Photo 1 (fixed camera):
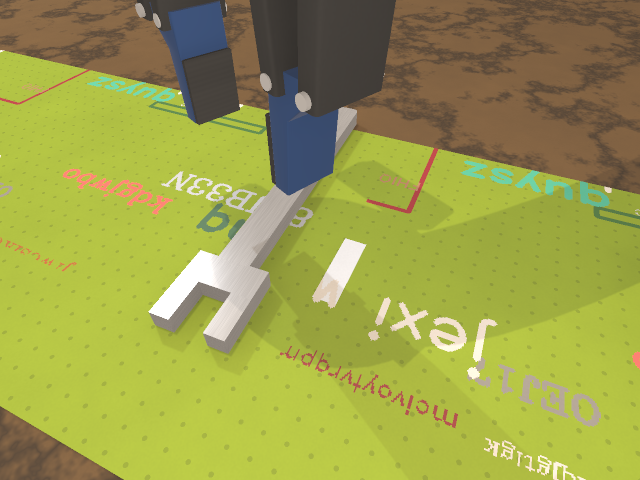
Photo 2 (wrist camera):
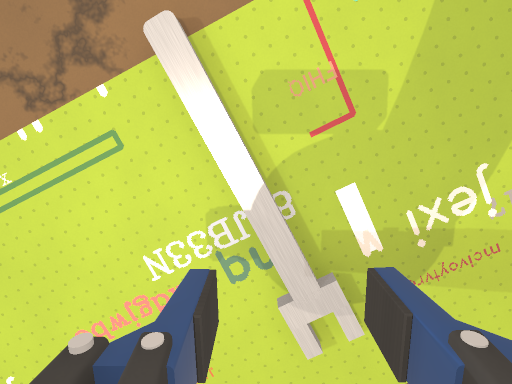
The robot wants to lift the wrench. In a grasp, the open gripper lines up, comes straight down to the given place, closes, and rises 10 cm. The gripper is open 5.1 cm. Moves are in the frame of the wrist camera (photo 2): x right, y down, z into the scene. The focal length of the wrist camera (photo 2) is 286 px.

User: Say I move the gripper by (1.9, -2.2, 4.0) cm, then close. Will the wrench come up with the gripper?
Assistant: No

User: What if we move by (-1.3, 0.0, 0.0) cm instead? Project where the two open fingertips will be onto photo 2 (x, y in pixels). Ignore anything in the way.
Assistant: (180, 295) and (327, 294)

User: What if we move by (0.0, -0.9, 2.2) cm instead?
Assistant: (224, 256) and (344, 255)

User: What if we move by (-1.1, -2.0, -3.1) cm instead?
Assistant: (154, 257) and (366, 255)

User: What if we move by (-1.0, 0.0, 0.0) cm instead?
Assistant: (190, 295) and (337, 294)
